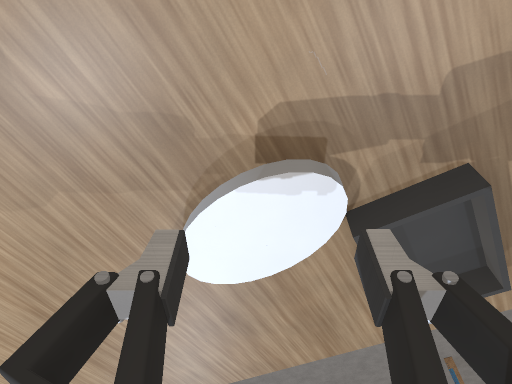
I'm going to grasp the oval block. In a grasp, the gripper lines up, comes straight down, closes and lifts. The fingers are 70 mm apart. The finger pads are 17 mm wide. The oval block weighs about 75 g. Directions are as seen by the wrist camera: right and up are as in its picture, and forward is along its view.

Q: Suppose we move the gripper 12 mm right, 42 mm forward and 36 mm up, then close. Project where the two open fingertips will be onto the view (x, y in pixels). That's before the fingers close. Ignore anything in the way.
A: (225, 166) and (355, 165)

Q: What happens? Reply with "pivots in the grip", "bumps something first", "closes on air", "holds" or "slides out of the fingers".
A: slides out of the fingers

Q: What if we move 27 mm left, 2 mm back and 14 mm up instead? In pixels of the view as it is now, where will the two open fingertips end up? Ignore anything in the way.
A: (119, 209) and (291, 209)

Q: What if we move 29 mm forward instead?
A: (199, 234) and (339, 234)
